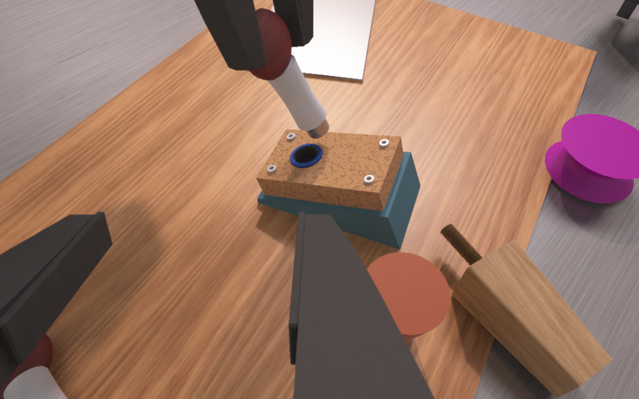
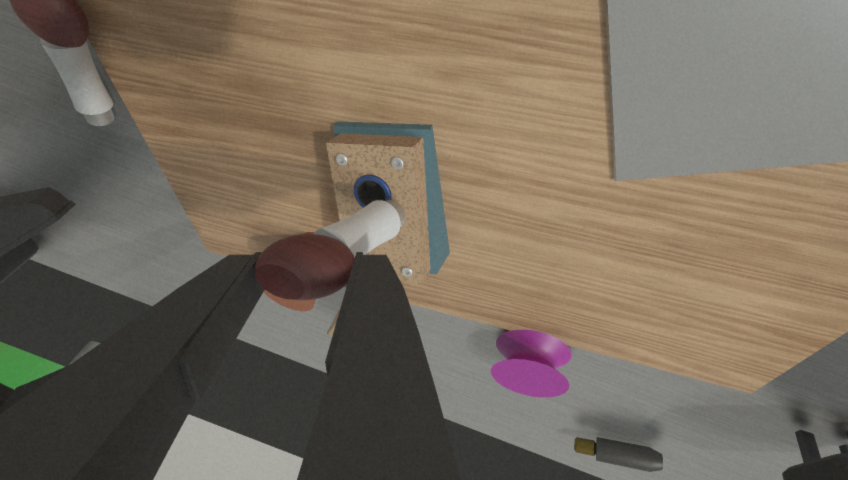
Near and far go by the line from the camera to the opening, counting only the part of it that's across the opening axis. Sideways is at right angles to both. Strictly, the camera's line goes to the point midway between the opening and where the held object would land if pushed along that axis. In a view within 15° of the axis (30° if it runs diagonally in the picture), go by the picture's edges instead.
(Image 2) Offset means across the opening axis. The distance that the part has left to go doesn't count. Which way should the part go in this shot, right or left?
It should go left.
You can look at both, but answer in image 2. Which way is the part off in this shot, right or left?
It's off to the right.
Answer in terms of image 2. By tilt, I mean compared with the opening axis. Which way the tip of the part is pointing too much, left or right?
It points too much to the right.
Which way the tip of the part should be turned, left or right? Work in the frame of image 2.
It should be turned to the left.
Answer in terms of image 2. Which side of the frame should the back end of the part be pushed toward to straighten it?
Right
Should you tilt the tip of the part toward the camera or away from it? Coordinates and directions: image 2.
toward
